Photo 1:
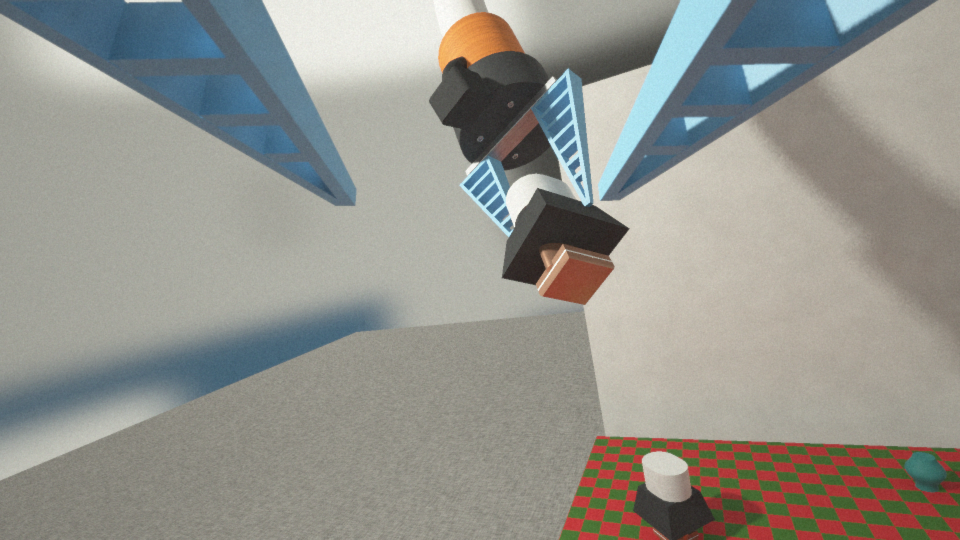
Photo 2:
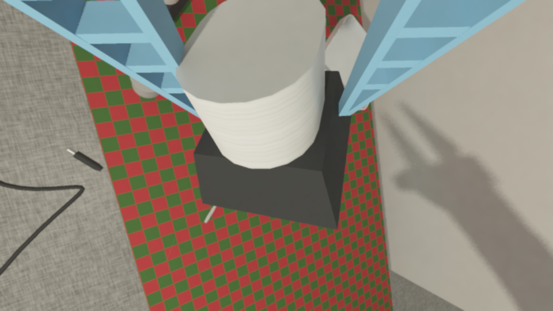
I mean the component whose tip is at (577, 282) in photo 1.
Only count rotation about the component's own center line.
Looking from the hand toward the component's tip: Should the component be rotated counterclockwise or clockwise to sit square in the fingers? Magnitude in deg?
Counterclockwise, 15°
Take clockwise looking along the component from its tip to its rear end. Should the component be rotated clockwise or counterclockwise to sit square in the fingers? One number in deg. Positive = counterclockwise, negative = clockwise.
-15
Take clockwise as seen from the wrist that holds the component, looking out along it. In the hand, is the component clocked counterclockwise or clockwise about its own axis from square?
Clockwise
